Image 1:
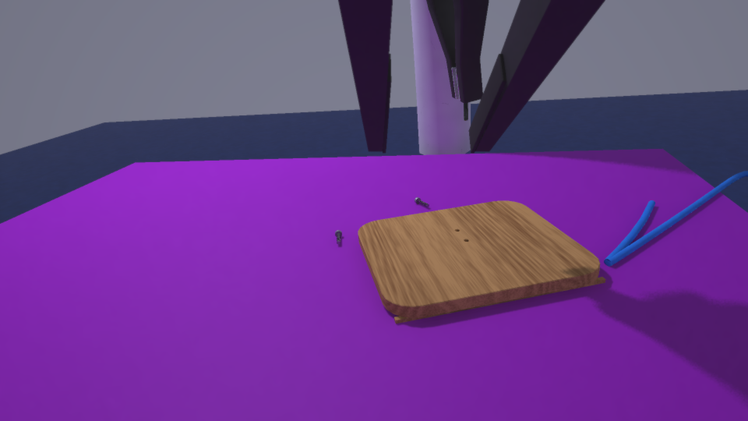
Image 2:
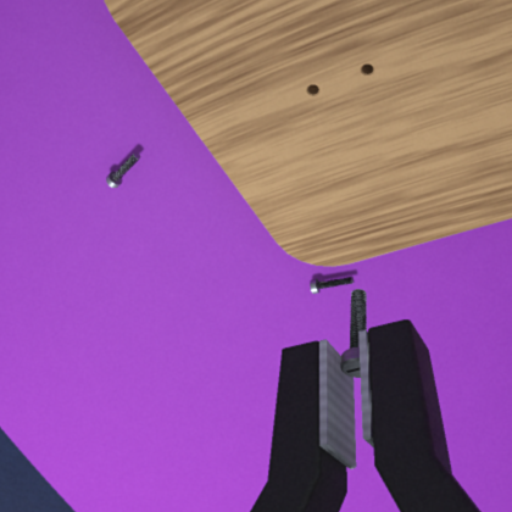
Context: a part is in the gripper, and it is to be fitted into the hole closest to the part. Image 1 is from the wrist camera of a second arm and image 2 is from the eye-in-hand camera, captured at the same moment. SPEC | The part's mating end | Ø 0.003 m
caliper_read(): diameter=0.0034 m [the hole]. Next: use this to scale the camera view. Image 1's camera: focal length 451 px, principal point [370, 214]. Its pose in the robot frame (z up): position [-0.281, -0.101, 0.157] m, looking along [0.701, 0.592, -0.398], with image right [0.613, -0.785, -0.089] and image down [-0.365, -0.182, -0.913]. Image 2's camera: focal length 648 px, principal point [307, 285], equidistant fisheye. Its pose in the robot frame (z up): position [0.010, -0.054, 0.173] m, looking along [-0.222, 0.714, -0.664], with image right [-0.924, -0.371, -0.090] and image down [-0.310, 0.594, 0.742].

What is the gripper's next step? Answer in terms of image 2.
It's lined up and straight, so guide it straight in.
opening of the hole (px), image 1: [466, 240]
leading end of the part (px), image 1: [465, 120]
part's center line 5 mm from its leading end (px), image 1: [465, 112]
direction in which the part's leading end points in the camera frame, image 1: [0.09, 0.90, 0.42]
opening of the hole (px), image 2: [367, 69]
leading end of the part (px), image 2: [358, 293]
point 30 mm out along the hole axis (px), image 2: [365, 128]
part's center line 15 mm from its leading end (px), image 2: [357, 359]
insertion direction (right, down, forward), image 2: [0.09, -0.74, 0.66]
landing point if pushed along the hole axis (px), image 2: [367, 69]
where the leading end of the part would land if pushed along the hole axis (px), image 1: [466, 240]

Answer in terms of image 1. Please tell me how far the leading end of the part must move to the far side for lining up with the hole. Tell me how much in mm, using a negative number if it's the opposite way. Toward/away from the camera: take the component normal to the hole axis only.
0.1

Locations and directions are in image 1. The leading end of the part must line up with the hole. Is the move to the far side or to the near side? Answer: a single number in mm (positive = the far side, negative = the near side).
0.1

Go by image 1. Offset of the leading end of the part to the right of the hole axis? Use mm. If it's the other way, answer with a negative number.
-0.1

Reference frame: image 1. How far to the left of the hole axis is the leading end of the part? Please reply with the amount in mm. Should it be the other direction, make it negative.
0.1
